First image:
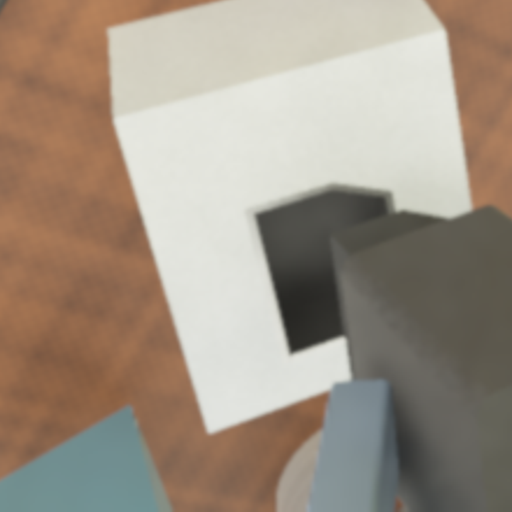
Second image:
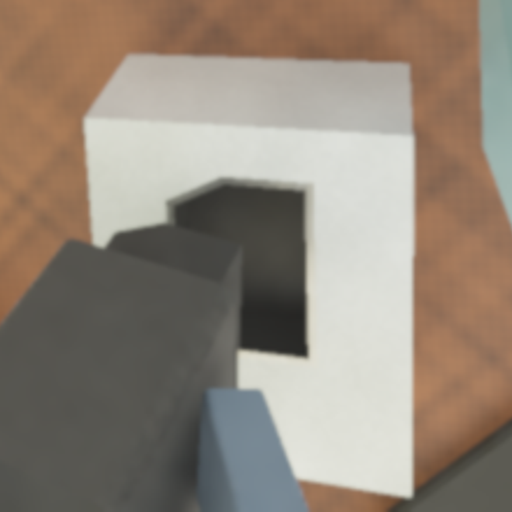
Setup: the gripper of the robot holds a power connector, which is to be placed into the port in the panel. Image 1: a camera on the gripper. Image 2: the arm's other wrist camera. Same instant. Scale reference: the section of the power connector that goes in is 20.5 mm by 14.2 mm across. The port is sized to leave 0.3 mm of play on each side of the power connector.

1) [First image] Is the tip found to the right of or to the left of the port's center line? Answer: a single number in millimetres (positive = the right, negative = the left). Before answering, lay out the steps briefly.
Tip at (400, 295), port at (334, 266)
Gap along the axis ≈ 8.4 mm
Pushed straight in, it lands at (382, 251)
Its miss has a component of 49.6 px to the right
Scale that way ≈ 8.74 px/mm
Offset = 49.6 / 8.74 = 5.7 mm
So: +5.7
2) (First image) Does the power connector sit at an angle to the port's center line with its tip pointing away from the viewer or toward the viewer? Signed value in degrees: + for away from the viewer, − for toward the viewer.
+6
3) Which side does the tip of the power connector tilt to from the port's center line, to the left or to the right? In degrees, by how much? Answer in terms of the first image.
left, 12°
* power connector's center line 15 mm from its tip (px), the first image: (463, 359)
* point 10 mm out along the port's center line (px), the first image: (353, 320)
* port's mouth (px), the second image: (240, 269)
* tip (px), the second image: (177, 301)
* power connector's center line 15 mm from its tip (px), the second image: (120, 396)
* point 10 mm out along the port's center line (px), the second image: (228, 317)
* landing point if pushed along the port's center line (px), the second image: (190, 263)
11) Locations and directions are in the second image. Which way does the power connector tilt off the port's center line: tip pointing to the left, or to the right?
right
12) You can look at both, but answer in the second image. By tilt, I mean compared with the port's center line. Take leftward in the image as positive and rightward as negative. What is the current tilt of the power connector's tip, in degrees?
-9°
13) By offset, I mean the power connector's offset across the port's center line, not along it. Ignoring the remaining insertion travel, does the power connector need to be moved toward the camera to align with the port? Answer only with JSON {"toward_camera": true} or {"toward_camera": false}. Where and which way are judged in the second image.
{"toward_camera": true}
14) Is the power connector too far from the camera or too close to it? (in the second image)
Too far from the camera, by 1.5 mm.
